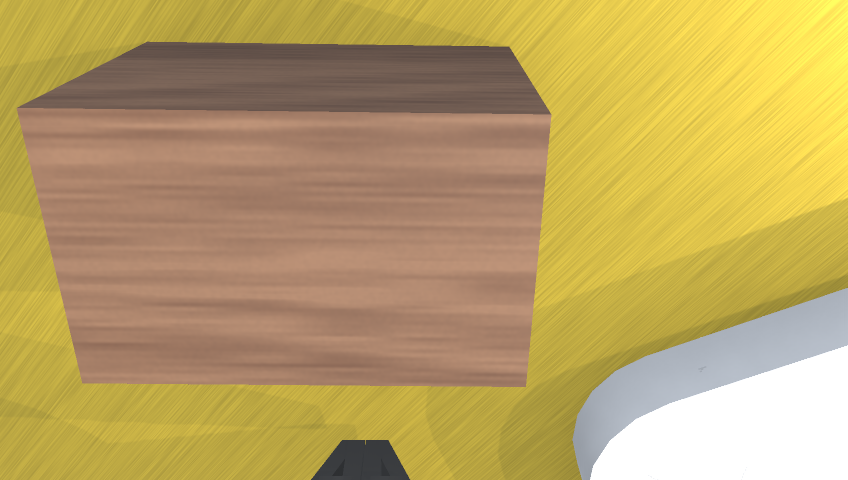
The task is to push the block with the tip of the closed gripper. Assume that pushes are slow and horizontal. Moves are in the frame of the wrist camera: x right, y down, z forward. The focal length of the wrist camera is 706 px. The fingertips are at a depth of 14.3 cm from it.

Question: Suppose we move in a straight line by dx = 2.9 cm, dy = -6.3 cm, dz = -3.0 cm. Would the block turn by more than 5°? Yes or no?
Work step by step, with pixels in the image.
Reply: The push goes from [365, 449] to [531, 112].
In the image, it goes mostly up.
The center of mass is at [317, 197]. Projected to the push's height, it's at [328, 165].
The push's line passes right of the center of mass.
Pushing up, right of the center of mass, turns it counterclockwise.
Answer: Yes
